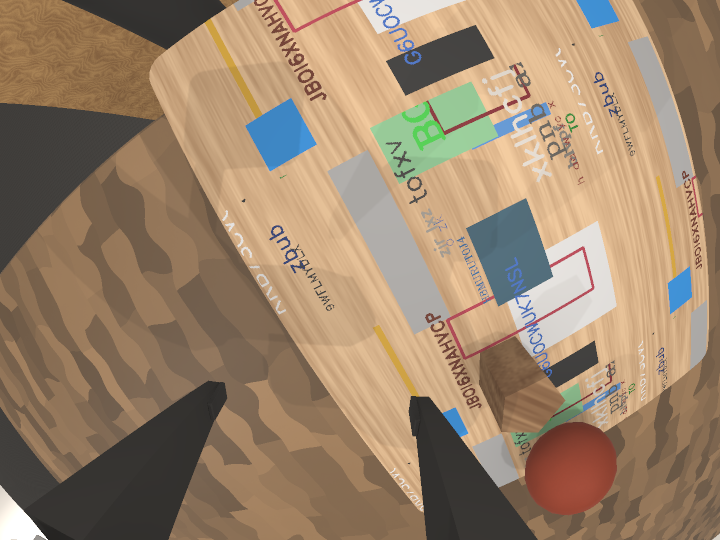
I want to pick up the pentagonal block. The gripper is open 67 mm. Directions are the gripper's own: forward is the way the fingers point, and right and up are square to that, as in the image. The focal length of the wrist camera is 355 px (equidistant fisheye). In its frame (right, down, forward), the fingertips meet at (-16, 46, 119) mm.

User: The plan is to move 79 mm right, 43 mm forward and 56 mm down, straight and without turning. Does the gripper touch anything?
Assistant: Yes.

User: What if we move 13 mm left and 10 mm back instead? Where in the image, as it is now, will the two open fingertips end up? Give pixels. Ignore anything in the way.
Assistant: (184, 400) and (372, 420)

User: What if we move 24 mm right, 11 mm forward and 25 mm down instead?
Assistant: (298, 428) and (456, 432)

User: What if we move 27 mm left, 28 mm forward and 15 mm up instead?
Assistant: (189, 317) and (340, 329)

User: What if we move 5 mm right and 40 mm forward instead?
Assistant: (265, 341) and (410, 349)

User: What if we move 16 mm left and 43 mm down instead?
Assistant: (208, 461) and (358, 479)

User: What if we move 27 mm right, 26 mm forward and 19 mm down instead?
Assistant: (309, 397) and (457, 401)

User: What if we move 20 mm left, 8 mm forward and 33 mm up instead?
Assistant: (176, 296) and (357, 308)
